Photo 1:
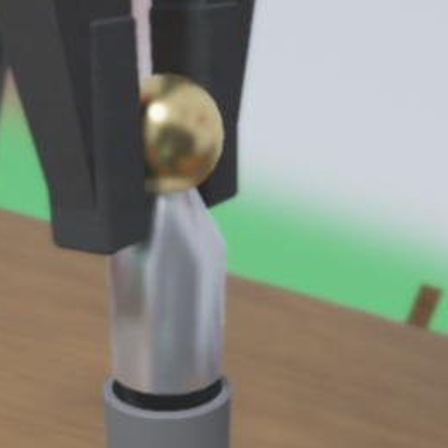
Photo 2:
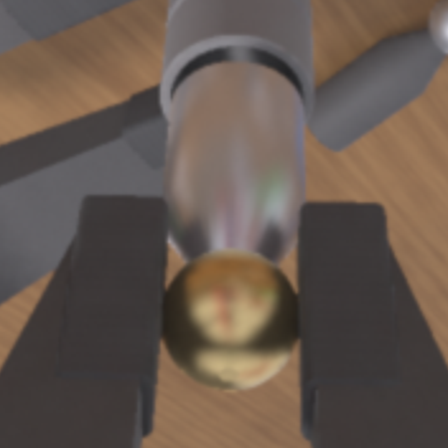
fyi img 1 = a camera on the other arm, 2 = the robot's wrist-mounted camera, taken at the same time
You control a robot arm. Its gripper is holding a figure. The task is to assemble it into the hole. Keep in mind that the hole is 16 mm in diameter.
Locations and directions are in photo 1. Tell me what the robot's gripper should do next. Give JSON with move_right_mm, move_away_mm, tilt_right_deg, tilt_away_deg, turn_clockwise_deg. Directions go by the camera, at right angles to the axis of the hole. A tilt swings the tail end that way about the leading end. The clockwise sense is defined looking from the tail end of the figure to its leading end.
{"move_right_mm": 0.0, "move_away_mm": 0.0, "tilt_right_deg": -1, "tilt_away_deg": 0, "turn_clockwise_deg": 0}
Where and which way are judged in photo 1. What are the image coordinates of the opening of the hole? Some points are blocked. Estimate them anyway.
[167, 385]
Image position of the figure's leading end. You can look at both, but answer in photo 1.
[166, 371]
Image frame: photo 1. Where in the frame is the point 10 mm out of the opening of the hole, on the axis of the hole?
[166, 320]
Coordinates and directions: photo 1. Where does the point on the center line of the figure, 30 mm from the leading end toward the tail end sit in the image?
[166, 154]
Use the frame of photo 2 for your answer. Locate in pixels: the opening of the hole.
[237, 99]
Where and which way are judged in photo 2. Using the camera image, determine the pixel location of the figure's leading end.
[237, 111]
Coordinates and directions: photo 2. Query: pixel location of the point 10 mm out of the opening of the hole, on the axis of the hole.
[235, 154]
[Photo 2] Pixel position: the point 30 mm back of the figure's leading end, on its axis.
[231, 301]
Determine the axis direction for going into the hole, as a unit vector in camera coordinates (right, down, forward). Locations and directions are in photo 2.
[-0.01, -0.66, 0.75]
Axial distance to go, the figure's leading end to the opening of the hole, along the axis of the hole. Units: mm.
2 mm
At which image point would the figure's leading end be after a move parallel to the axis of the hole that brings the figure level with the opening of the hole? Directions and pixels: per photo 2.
[237, 99]
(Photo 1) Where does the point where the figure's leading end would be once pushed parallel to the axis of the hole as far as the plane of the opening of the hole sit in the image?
[167, 385]
